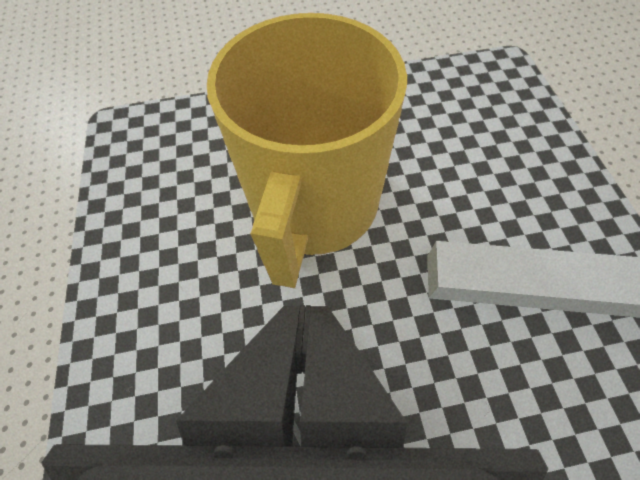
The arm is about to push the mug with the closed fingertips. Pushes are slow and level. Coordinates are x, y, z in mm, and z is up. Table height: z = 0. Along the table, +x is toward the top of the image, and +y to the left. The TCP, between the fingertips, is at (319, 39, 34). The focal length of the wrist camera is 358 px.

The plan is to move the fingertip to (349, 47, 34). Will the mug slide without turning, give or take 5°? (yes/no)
no
